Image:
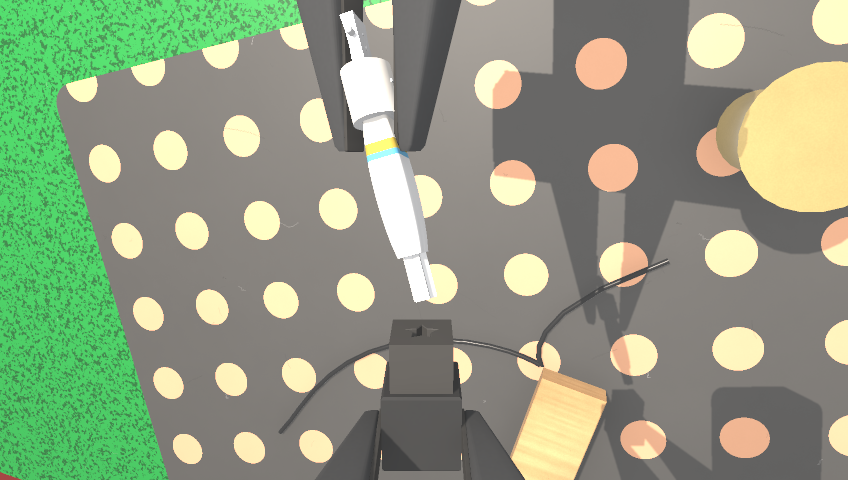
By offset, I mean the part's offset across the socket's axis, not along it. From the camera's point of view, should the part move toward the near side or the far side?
Toward the near side.

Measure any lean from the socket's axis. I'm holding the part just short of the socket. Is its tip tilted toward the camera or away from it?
Toward the camera.

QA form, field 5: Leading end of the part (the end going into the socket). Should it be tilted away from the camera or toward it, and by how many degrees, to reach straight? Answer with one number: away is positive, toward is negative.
17°

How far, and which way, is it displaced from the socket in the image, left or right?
0.6 mm right

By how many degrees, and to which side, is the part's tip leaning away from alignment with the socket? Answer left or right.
14 degrees, right
